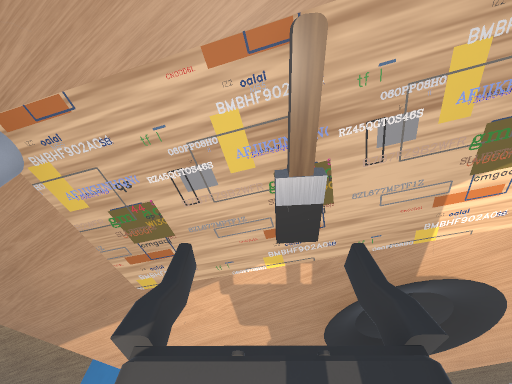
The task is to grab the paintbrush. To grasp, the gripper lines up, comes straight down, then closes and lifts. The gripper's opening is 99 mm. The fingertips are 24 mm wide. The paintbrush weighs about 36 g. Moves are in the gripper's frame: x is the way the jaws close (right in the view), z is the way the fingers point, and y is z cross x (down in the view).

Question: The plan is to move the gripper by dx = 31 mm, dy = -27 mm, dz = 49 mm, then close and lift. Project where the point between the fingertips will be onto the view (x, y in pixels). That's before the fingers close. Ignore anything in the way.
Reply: [309, 180]

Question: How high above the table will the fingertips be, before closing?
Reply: 10 mm

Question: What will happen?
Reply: It's held firmly, and lifts cleanly.
